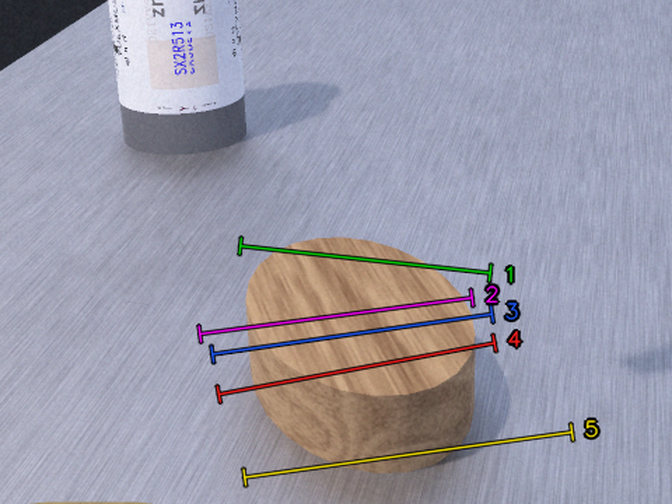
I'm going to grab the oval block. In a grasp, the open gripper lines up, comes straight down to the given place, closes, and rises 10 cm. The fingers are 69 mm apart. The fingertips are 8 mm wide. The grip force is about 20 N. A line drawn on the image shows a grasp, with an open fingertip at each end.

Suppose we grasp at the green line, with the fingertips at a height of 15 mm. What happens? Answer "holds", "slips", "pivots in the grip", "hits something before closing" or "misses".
slips
